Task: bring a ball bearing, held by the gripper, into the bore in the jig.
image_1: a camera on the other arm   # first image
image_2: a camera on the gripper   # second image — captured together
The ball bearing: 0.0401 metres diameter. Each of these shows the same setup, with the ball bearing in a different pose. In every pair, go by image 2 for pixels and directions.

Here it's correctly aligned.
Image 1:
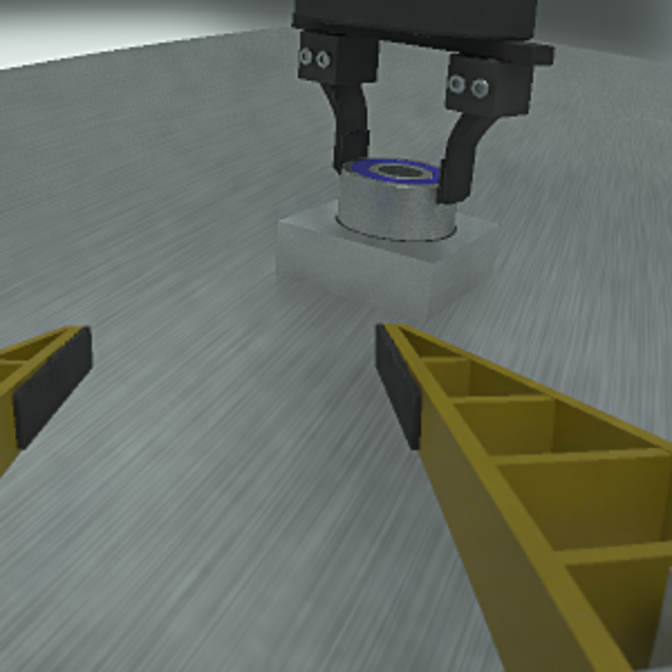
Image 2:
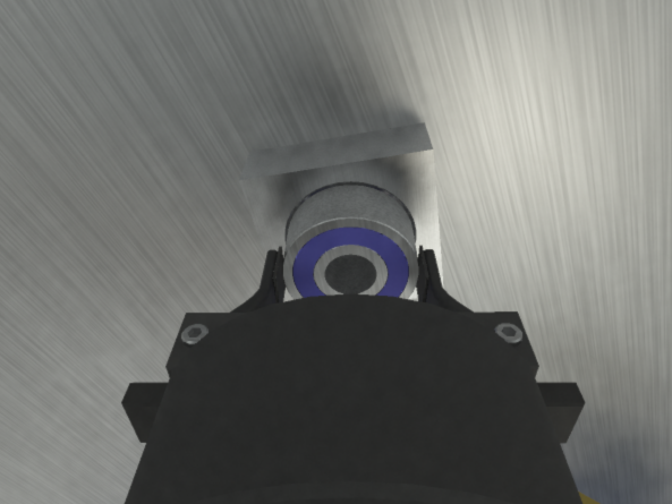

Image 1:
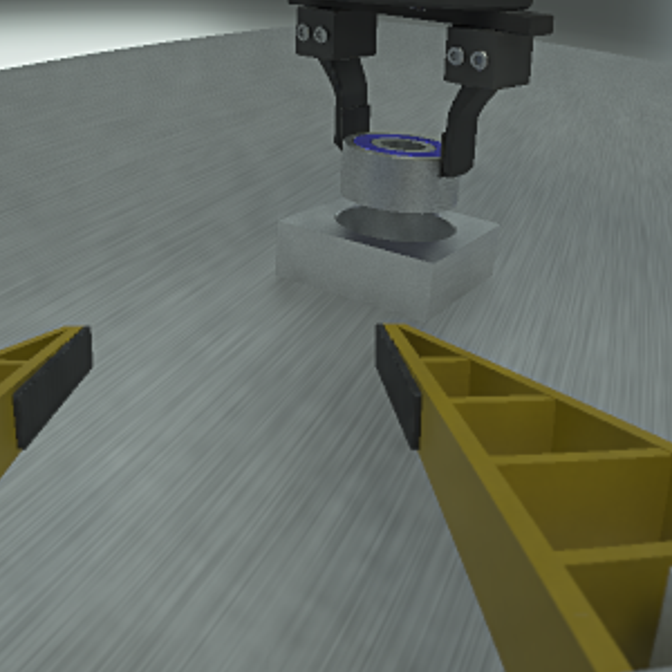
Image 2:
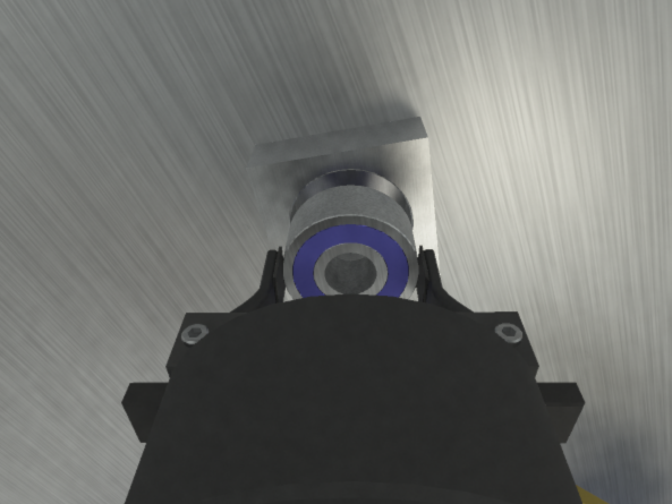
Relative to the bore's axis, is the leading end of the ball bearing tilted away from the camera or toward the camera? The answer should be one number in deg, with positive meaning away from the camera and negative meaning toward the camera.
0.0
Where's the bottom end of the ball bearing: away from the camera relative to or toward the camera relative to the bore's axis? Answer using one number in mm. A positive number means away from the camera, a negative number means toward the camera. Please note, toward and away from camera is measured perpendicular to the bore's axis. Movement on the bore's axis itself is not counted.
0.0
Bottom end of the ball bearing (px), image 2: (350, 241)
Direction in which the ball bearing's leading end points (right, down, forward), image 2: [0.01, -0.56, 0.83]

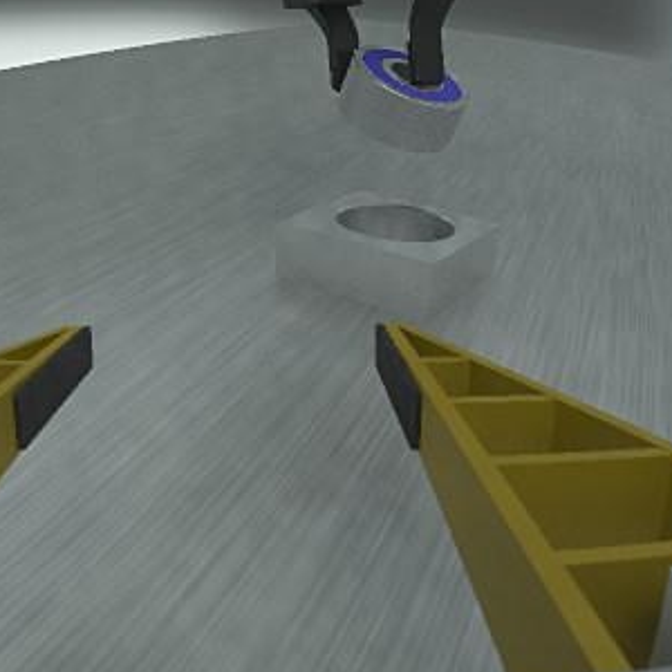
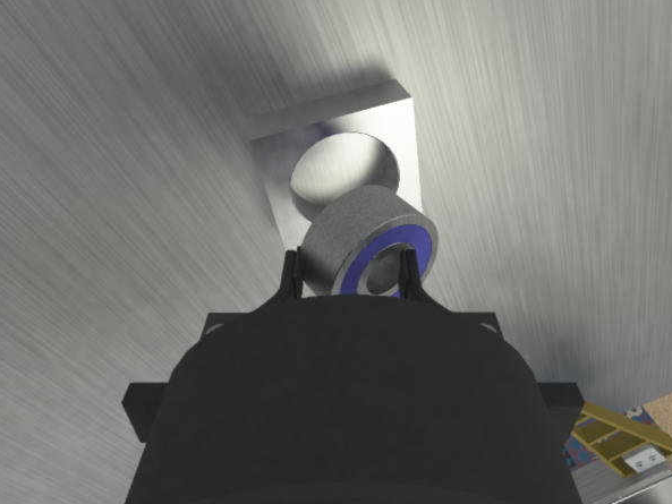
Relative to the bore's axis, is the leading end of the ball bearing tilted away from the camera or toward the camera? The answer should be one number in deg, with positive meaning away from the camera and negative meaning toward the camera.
-9.5
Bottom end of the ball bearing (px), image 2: (353, 241)
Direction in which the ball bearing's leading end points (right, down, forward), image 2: [-0.56, -0.55, 0.63]
